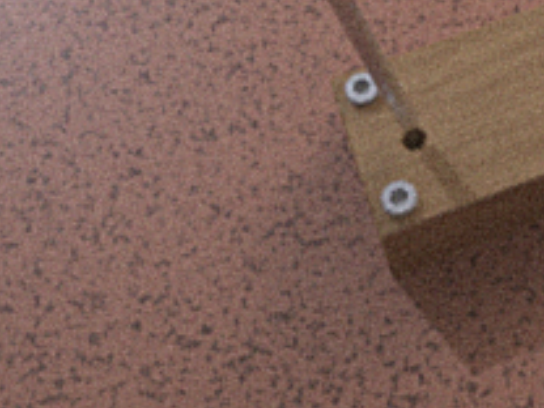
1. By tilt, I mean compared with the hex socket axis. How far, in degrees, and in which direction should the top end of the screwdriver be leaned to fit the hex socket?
8.5° to the right

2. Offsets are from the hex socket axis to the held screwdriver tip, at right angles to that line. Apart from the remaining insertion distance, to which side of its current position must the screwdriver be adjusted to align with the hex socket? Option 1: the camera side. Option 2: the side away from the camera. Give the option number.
1

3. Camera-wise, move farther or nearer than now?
Nearer

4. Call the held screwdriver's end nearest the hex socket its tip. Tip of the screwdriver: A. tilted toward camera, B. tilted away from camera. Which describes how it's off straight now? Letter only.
A
